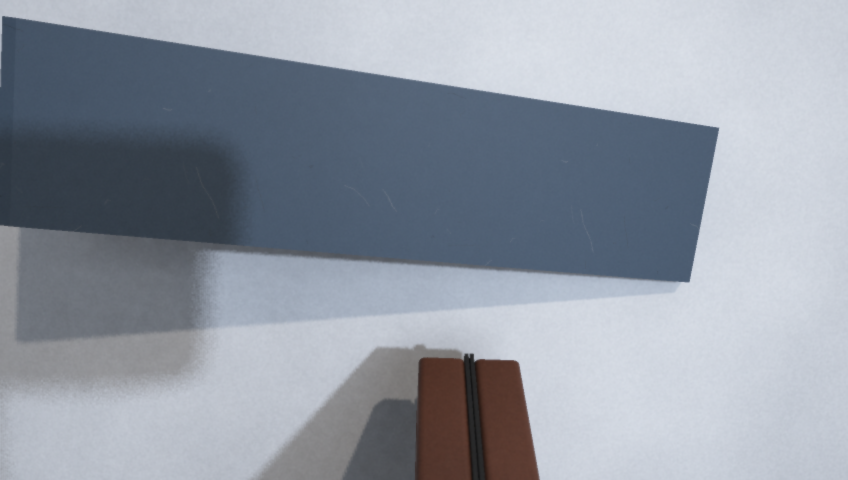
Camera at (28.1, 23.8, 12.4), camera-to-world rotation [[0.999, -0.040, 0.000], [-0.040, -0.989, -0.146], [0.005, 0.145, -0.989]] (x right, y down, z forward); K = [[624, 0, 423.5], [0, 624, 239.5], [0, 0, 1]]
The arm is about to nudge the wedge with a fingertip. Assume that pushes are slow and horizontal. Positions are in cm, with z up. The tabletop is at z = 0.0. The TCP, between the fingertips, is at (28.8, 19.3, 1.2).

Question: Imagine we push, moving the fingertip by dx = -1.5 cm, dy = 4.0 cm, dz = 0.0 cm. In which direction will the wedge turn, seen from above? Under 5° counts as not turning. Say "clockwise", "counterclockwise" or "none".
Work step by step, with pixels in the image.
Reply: The push goes from (465, 390) to (373, 182).
In the image, it goes mostly up.
The center of mass is at (312, 157).
The push's line passes right of the center of mass.
Pushing up, right of the center of mass, turns it counterclockwise.
Answer: counterclockwise

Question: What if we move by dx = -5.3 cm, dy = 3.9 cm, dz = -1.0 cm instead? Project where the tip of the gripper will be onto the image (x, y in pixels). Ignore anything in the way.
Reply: (185, 189)

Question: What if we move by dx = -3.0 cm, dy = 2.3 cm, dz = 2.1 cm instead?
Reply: (273, 308)
